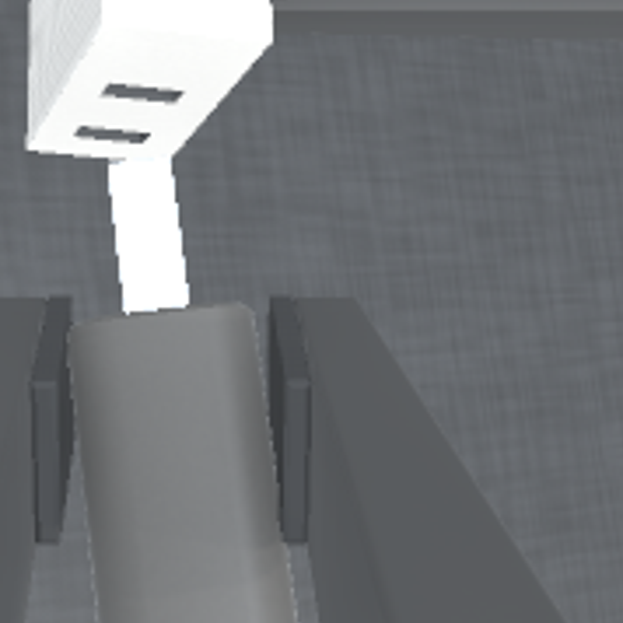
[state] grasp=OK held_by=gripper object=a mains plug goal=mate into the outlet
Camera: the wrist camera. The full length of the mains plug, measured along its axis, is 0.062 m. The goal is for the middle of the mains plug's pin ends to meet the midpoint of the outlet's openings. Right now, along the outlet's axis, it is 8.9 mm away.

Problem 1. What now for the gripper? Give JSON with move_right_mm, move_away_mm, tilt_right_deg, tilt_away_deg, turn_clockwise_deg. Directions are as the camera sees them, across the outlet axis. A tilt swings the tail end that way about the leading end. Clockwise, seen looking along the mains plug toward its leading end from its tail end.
{"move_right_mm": -1.4, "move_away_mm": 4.1, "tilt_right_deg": -7, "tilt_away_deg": -2, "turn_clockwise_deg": 17}
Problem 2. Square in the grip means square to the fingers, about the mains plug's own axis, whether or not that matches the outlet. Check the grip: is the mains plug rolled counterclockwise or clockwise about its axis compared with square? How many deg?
0°
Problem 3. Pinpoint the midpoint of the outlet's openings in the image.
(126, 114)
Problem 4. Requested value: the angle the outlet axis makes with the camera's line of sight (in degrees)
68°
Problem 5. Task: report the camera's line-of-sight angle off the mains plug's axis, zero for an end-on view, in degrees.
73°
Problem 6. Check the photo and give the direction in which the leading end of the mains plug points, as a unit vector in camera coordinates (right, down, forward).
[-0.12, -0.96, 0.26]
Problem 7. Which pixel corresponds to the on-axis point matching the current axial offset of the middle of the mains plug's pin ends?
(126, 192)
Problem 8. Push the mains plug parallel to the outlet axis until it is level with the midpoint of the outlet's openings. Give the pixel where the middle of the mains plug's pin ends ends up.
(139, 100)
